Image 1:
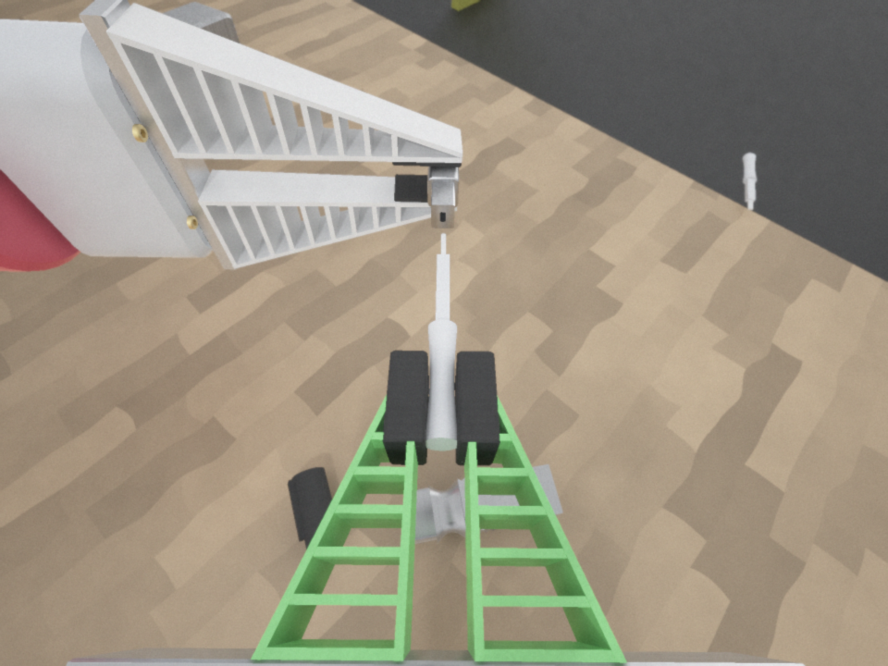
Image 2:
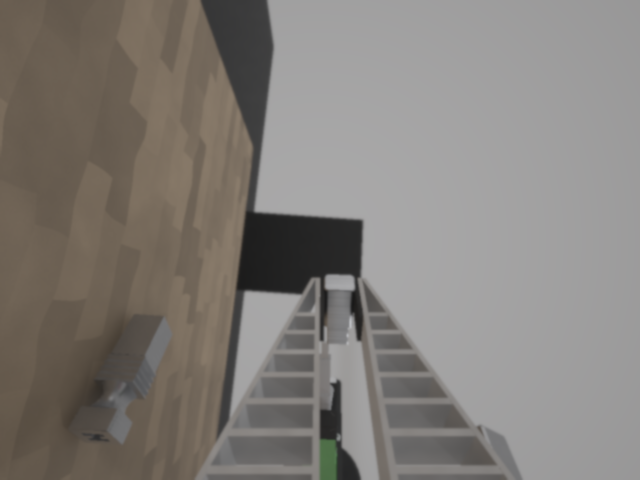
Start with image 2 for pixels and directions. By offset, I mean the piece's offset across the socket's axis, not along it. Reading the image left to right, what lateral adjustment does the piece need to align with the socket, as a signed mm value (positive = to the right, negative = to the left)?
+5.6 mm
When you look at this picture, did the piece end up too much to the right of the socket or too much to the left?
left
